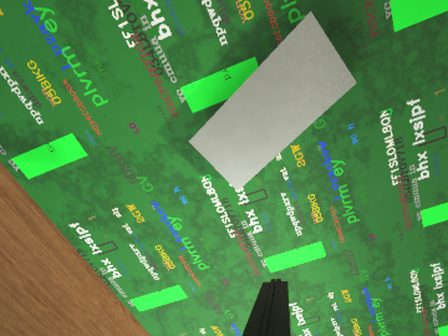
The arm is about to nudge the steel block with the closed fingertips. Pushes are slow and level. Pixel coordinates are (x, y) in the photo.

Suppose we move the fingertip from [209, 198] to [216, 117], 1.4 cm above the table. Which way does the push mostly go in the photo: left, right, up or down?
up

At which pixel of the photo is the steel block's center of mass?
[271, 113]

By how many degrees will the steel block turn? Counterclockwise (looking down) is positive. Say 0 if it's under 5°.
-23
